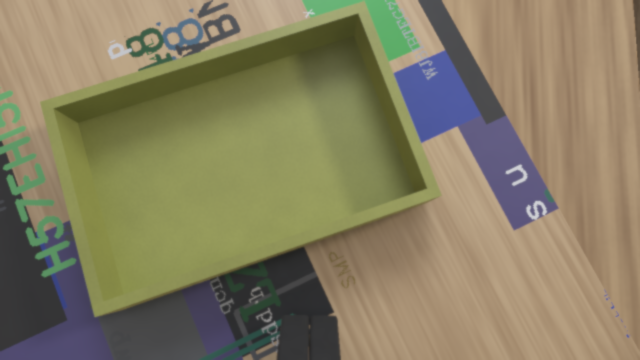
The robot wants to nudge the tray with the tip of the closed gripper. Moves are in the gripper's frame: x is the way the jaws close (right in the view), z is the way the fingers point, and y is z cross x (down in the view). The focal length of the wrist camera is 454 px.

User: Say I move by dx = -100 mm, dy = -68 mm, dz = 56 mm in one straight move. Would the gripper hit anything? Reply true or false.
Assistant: true

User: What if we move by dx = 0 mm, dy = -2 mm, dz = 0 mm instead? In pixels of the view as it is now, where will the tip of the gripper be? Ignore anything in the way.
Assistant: (310, 323)

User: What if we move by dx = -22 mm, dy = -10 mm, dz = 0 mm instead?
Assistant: (250, 303)
